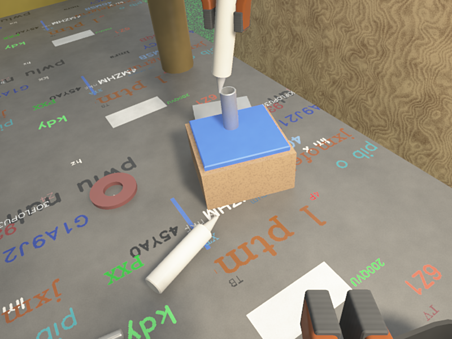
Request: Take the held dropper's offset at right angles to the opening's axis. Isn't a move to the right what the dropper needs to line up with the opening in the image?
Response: Yes

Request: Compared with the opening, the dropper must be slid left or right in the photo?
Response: Right

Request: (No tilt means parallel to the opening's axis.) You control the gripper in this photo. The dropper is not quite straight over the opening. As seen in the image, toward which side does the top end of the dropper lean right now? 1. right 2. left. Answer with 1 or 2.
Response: 1

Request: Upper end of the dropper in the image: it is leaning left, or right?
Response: right

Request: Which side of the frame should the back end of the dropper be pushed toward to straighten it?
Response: Left

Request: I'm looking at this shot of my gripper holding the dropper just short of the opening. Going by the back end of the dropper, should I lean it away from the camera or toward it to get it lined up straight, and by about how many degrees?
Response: Away from the camera, 3°

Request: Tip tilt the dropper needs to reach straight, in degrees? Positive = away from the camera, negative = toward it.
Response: -3°

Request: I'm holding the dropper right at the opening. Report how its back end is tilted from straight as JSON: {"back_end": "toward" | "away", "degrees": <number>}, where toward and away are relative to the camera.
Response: {"back_end": "toward", "degrees": 3}

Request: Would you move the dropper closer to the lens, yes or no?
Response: No

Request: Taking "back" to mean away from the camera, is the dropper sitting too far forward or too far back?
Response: too far forward
